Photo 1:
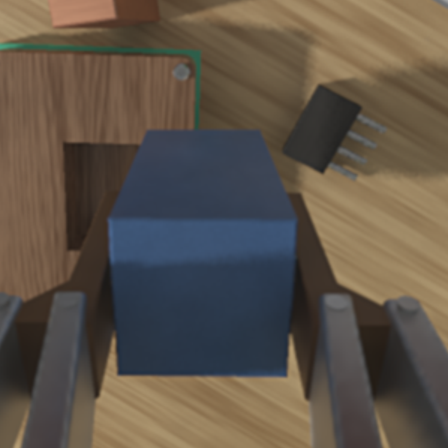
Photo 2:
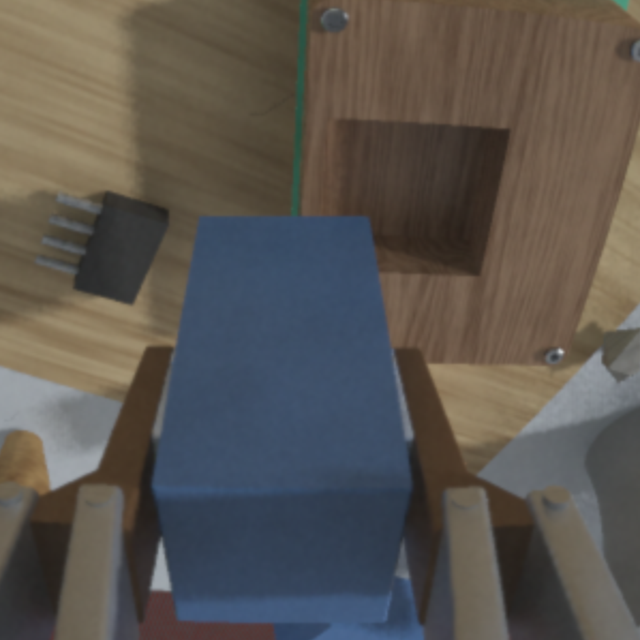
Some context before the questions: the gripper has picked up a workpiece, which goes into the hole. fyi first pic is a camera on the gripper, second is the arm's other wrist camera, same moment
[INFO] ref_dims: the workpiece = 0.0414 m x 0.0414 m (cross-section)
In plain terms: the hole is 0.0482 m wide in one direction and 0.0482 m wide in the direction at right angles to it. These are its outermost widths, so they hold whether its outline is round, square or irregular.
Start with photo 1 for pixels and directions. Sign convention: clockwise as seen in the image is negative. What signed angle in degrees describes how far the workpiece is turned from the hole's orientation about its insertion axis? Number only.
2
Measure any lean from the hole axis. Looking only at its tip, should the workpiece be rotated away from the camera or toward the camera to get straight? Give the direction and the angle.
Away from the camera, 3°
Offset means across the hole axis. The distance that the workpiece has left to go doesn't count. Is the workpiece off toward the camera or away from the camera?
toward the camera
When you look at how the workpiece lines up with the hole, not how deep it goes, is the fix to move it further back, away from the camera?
Yes
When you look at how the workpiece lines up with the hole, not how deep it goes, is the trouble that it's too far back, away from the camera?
No
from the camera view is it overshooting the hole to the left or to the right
to the right
